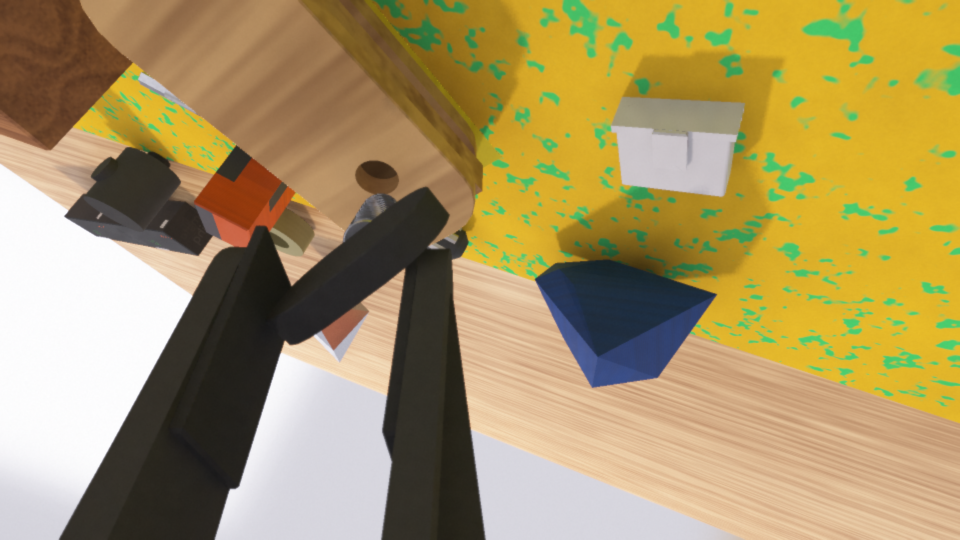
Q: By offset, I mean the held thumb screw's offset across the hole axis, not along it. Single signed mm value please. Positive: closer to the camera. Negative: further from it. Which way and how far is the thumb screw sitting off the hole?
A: -4
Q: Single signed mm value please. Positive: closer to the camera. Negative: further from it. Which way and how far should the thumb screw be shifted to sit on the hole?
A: 4
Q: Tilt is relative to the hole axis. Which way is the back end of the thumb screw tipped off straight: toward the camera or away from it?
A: The back end is tipped toward the camera.
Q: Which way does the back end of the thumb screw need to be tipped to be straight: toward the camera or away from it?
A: The back end needs to be tipped away from the camera.
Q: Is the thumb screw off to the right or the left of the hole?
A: It's off to the right.
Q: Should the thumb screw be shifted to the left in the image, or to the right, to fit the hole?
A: It should be shifted to the left.
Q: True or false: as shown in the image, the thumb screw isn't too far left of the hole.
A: True
